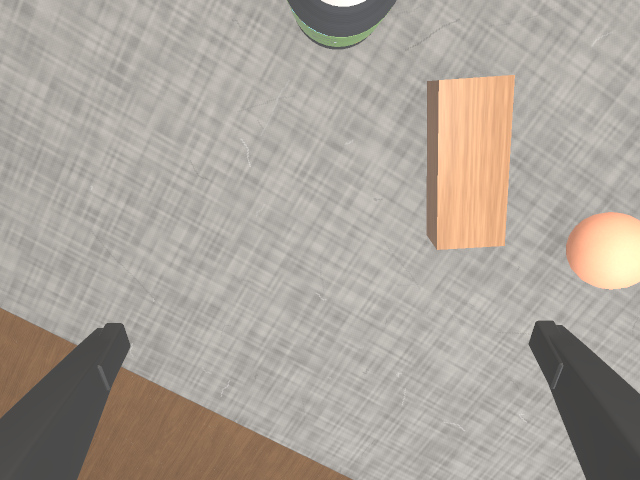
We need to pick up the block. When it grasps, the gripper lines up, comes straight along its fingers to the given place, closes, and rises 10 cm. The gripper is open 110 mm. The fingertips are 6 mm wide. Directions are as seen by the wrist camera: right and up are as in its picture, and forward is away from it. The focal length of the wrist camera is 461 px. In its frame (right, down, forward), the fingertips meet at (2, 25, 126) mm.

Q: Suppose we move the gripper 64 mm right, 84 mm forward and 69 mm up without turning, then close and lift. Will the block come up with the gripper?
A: Yes.
